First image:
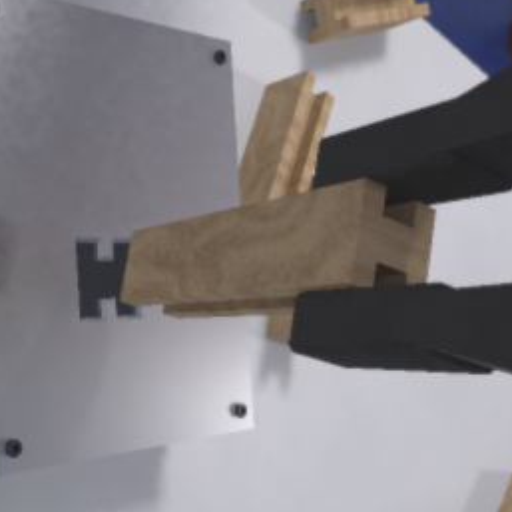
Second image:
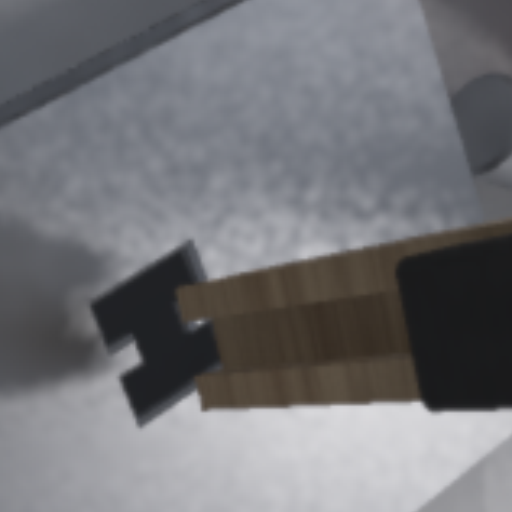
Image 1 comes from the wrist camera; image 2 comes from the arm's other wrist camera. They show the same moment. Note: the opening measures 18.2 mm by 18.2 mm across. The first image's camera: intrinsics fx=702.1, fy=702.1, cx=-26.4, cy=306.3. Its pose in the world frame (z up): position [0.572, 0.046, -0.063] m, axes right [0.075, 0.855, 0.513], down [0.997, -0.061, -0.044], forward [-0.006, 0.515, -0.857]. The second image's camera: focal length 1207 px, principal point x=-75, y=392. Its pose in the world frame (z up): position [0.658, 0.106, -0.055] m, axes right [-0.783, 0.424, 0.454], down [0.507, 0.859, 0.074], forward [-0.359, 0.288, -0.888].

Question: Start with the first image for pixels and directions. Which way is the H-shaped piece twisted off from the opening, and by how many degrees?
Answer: Clockwise, 16°
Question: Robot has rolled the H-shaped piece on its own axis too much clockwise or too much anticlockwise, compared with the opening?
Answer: clockwise
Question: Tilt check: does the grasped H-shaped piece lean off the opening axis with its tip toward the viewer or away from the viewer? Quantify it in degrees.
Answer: Away, 7°
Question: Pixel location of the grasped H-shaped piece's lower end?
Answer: x=155, y=275
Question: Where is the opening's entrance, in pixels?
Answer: x=109, y=279
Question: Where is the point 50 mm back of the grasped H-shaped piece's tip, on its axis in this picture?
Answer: x=357, y=249
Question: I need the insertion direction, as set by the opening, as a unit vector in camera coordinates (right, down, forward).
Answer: [-0.51, 0.04, 0.86]
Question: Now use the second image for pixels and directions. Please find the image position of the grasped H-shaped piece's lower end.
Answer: x=238, y=336
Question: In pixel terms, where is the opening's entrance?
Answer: x=165, y=333
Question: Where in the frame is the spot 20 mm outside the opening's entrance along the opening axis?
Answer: x=265, y=338
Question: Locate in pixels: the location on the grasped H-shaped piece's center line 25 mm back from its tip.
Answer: x=382, y=318
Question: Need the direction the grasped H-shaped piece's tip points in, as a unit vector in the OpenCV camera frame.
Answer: [-0.40, 0.04, 0.92]
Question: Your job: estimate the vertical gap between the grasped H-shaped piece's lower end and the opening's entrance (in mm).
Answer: 15 mm
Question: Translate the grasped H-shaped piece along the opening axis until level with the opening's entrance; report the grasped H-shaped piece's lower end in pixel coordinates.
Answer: x=163, y=333
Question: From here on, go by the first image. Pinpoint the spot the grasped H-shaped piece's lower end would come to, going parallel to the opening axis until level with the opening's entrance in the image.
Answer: x=109, y=280
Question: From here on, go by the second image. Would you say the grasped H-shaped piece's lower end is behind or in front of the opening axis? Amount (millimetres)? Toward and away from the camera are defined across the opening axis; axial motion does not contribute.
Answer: 0 mm
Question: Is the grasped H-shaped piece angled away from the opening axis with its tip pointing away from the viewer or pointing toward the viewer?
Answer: Away
